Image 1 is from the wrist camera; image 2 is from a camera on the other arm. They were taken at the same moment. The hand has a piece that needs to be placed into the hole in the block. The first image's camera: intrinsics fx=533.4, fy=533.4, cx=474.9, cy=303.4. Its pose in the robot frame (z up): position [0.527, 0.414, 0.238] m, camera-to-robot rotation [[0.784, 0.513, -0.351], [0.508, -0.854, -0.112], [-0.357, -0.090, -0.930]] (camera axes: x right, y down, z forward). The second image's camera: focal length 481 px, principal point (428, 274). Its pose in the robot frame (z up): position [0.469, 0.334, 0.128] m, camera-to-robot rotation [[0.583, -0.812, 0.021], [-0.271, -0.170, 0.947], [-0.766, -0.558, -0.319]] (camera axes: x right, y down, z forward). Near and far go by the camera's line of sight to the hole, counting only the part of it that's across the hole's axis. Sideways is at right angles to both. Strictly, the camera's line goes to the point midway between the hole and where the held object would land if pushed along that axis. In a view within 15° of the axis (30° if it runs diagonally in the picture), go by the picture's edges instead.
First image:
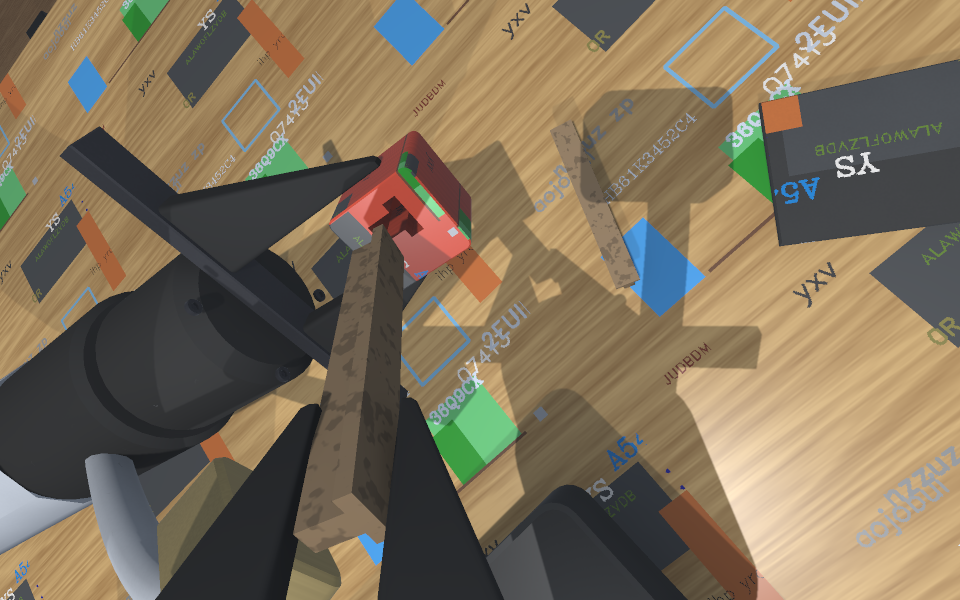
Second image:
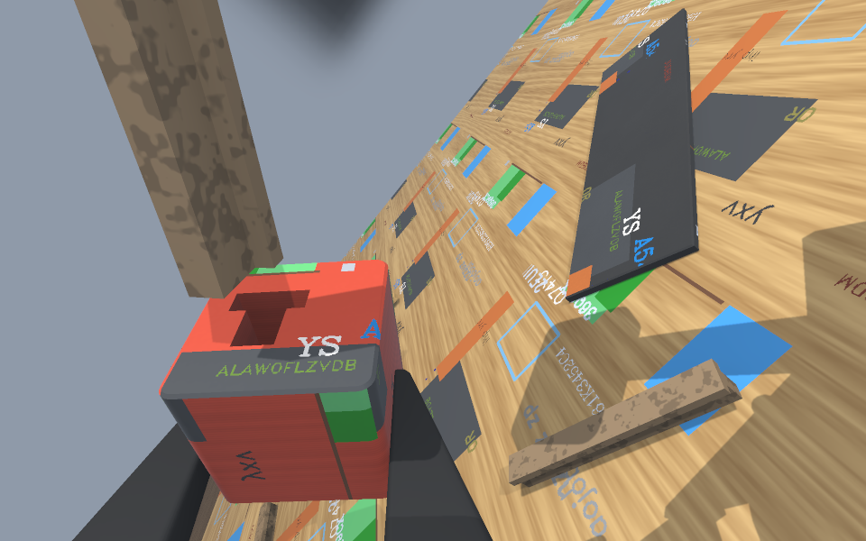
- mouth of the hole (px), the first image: (392, 224)
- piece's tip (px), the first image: (375, 249)
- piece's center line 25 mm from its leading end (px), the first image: (368, 305)
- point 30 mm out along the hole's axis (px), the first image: (375, 292)
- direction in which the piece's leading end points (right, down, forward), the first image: [-0.10, -0.54, 0.84]
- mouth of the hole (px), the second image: (263, 316)
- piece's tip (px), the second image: (229, 276)
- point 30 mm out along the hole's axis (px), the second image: (187, 112)
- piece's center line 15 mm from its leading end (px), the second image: (191, 161)
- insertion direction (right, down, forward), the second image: [0.07, 0.79, 0.61]
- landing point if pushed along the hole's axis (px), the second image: (252, 332)
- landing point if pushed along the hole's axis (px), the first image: (381, 229)
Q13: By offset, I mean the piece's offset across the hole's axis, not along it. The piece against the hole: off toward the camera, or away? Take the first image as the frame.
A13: away
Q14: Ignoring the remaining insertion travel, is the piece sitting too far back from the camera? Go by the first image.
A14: Yes.
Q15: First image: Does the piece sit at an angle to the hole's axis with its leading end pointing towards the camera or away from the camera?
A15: away
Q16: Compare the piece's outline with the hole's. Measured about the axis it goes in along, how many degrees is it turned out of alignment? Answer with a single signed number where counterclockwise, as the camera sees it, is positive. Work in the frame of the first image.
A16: -11 degrees
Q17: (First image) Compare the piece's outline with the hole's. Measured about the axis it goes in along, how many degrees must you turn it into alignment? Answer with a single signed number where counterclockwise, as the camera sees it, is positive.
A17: +11 degrees
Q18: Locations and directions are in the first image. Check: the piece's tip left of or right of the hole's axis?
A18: left
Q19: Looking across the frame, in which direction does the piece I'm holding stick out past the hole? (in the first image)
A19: To the left.
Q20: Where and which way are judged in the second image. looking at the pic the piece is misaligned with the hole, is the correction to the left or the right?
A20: to the right
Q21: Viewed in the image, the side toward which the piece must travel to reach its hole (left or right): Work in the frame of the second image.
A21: Right
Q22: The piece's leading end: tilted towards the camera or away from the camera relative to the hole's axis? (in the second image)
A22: towards
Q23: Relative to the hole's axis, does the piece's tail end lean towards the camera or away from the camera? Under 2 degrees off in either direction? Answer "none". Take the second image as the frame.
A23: away
